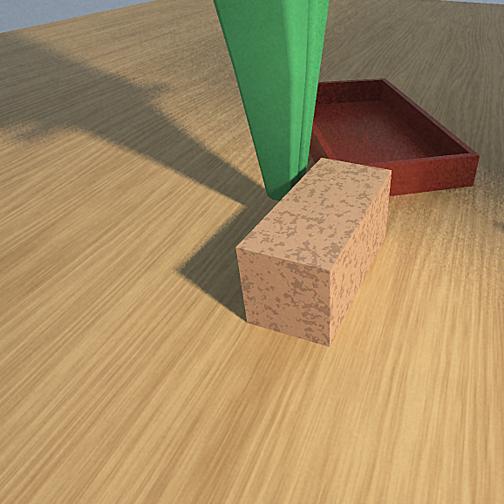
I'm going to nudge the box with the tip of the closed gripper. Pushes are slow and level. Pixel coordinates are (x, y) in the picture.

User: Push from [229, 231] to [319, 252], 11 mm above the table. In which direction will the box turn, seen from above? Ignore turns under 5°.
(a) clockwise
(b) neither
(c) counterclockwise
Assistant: b
